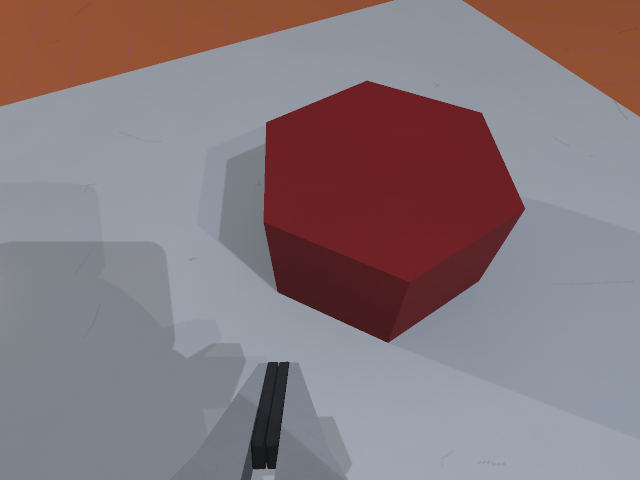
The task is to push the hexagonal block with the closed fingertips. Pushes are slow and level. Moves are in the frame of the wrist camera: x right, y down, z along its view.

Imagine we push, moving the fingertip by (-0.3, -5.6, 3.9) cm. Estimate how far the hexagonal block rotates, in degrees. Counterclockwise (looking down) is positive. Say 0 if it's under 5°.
-30
